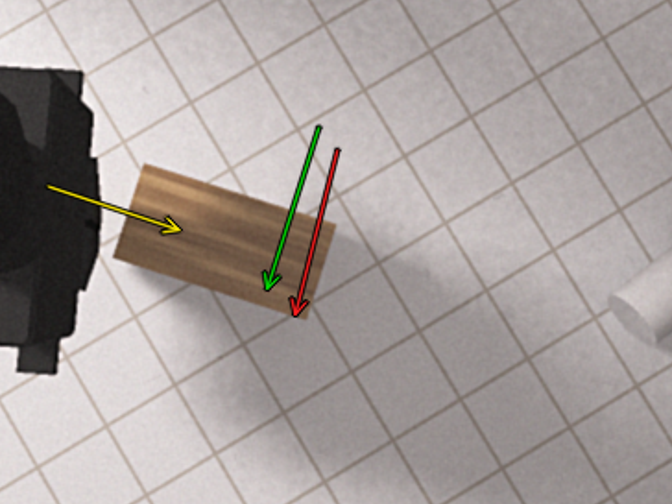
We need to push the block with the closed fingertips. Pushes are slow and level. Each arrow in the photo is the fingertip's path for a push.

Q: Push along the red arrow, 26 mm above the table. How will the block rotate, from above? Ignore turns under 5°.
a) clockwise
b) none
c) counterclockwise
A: a
